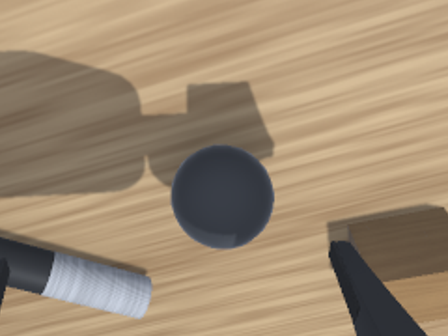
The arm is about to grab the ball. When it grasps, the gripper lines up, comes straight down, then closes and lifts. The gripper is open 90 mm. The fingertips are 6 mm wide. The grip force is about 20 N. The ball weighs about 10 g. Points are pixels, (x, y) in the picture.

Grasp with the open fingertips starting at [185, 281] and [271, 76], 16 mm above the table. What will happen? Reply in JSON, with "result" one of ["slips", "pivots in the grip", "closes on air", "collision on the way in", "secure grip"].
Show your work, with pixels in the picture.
Way in: clear.
The fingers overlap it by 16 mm from their tips.
Width at the pads: 31 mm
Once gripped, the pads press on it head-on.
Weight: about 10 g
Center of mass: [221, 195], 0 mm horizontally from the middle of where it's gripped
The pads can hold that.
Answer: {"result": "secure grip"}
